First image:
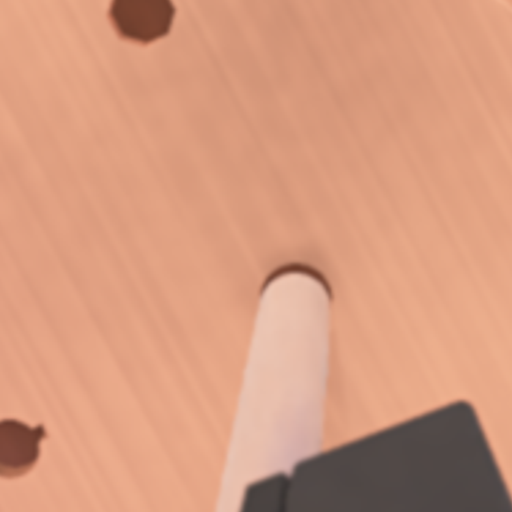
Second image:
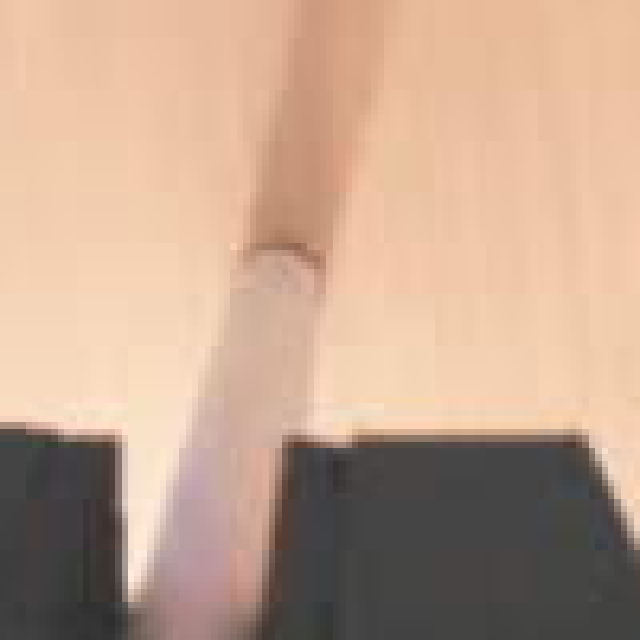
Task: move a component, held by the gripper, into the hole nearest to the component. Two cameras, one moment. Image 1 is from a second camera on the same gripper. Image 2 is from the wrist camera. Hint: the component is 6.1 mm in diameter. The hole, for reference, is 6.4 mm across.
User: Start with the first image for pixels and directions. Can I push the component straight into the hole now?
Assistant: Yes. It's lined up and straight, so push it straight in.

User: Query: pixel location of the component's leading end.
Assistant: x=295, y=308

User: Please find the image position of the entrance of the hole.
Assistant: x=295, y=298

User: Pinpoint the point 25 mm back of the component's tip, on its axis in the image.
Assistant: x=277, y=435

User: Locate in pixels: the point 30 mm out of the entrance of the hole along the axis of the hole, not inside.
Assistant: x=274, y=451

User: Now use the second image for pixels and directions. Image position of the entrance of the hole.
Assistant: x=279, y=284

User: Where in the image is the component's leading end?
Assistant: x=277, y=293

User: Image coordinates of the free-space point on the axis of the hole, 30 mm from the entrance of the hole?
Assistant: x=248, y=432

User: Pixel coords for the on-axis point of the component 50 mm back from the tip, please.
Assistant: x=210, y=610

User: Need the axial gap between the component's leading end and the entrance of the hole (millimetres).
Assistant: 2.4 mm

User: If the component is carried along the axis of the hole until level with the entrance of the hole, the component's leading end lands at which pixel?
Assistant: x=279, y=283

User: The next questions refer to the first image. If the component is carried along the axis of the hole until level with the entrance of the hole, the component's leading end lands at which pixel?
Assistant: x=296, y=299
